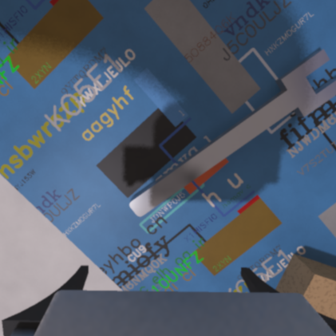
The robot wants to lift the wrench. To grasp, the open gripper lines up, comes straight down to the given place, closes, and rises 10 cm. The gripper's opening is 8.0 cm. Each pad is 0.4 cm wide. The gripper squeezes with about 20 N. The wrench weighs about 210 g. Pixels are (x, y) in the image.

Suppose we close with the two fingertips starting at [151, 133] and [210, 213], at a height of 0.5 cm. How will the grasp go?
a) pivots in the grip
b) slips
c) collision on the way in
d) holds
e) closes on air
d
